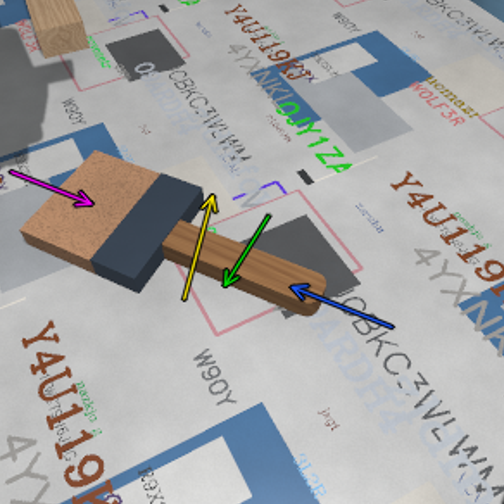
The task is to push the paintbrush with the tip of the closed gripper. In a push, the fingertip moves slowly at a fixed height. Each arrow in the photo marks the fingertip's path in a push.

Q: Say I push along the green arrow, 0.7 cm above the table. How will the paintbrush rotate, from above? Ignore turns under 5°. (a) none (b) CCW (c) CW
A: c
